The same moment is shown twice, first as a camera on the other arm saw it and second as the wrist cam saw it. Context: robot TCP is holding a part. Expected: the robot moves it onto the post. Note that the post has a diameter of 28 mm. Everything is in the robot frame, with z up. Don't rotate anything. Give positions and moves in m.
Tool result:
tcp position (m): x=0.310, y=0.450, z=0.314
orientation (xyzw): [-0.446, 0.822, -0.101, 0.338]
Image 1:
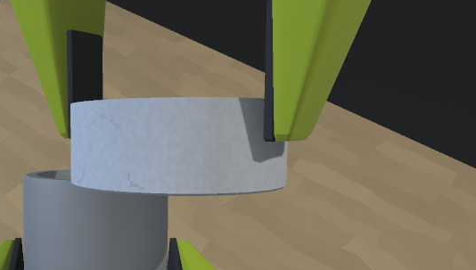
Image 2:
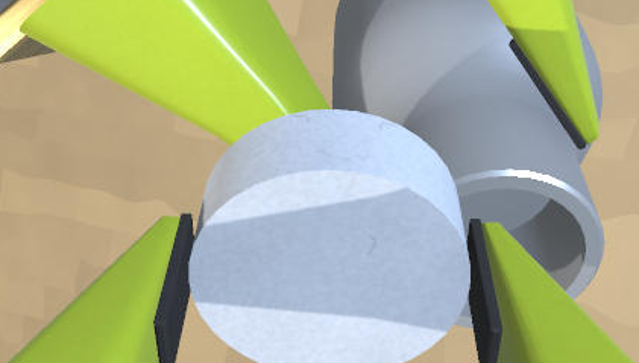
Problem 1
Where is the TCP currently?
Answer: x=0.310, y=0.450, z=0.314
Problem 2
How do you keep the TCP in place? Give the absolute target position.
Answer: x=0.310, y=0.450, z=0.314
